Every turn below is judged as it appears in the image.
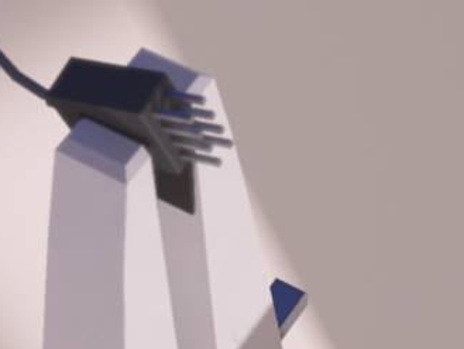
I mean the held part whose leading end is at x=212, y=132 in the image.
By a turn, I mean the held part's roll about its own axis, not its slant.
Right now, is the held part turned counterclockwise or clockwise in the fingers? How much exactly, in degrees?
counterclockwise, 9°

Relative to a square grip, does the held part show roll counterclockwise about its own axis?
yes
